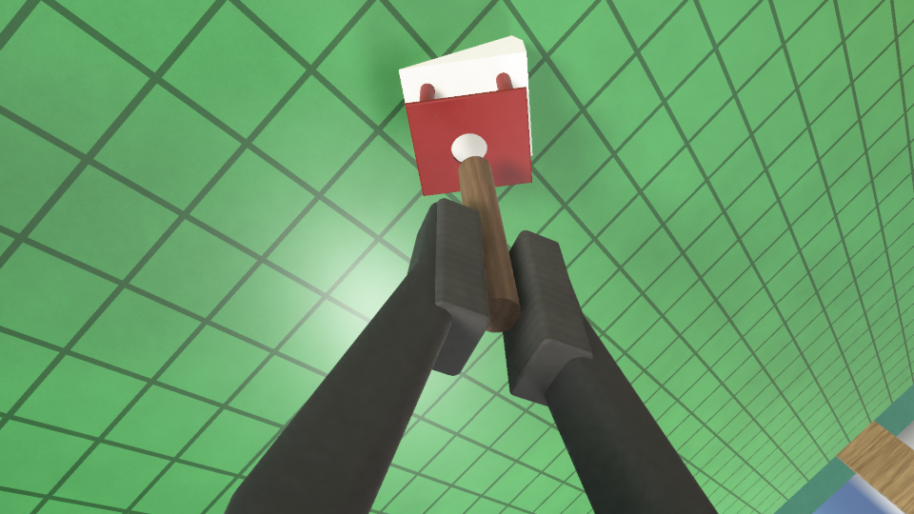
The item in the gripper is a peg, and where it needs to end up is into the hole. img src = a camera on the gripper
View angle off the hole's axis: 28 deg
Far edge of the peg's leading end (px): [476, 185]
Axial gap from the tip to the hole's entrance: 14.9 mm
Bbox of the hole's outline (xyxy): [451, 133, 487, 166]
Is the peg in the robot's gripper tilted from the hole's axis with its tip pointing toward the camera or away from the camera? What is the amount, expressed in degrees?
1 deg away
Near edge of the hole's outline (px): [468, 133]
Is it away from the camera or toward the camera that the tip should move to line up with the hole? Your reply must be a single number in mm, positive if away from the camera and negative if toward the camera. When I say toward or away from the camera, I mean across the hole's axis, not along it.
0.9
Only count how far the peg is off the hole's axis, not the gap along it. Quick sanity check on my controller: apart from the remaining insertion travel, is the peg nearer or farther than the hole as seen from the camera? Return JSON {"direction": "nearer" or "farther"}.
{"direction": "nearer"}
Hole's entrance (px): [469, 150]
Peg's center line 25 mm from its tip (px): [482, 216]
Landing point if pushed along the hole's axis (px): [472, 147]
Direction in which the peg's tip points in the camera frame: [-0.05, -0.60, 0.80]
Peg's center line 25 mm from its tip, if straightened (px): [479, 218]
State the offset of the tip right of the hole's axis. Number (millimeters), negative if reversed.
1.1
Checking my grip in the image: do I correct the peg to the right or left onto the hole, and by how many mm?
Left, 1.1 mm
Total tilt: 2 deg
